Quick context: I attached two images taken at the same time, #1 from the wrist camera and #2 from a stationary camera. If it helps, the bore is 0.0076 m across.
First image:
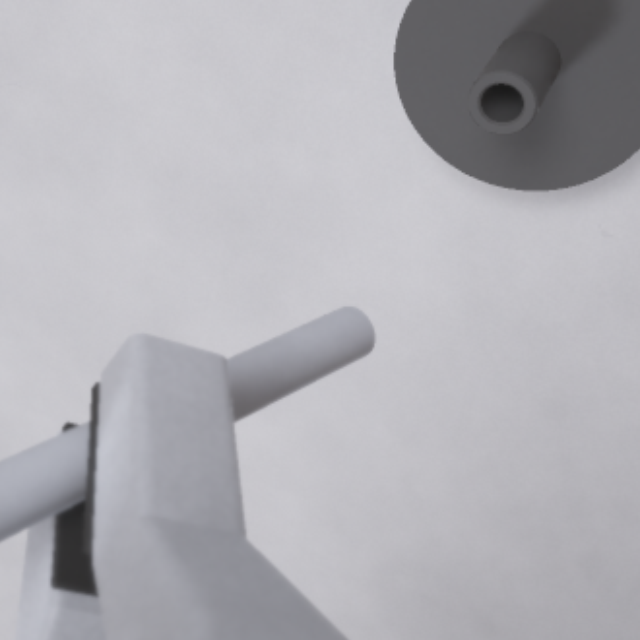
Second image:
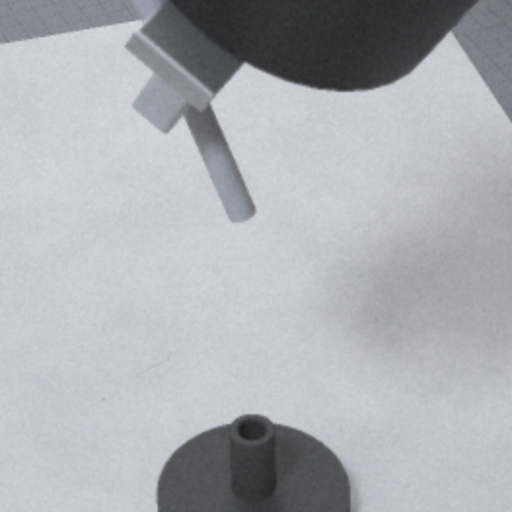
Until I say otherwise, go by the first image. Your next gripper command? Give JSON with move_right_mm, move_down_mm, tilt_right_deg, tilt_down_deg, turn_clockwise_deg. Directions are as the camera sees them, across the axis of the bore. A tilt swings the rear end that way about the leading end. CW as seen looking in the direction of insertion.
{"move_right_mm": 1.2, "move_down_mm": -1.2, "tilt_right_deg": 19, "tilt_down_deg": 8, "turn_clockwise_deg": 0}
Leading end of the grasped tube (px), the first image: [353, 331]
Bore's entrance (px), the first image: [501, 104]
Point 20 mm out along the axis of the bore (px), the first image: [473, 149]
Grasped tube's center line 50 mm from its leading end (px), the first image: [39, 482]
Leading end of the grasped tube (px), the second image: [242, 214]
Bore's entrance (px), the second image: [252, 429]
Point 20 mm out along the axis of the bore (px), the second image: [251, 375]
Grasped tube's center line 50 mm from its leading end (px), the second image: [166, 39]
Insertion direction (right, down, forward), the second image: [0.07, 0.76, 0.64]
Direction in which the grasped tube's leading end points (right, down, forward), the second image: [0.39, 0.79, 0.47]
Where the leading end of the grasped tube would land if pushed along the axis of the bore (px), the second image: [247, 432]
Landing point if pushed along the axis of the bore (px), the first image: [493, 109]

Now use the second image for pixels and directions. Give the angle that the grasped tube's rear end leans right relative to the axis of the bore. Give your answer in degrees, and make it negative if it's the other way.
-20

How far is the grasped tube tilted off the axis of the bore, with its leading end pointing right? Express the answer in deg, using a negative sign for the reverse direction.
20
